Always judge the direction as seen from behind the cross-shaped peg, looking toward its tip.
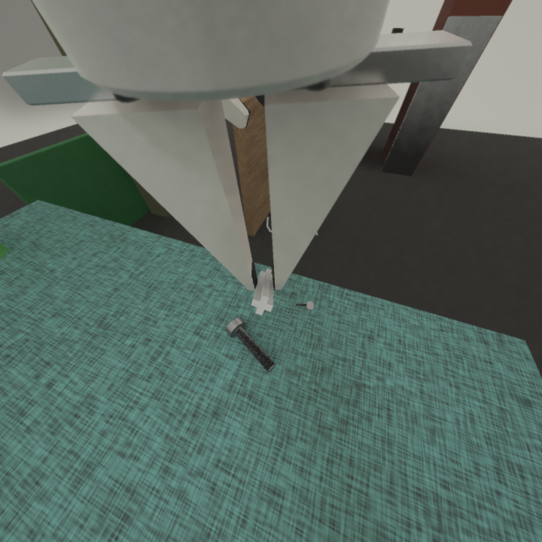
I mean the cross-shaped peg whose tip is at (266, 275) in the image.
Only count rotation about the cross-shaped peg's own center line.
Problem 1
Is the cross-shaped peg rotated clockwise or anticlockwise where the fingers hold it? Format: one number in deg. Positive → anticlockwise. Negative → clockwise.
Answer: -22.4
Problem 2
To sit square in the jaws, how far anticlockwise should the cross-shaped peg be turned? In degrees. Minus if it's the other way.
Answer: 22.4
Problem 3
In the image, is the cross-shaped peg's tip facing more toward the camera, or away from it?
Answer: Away
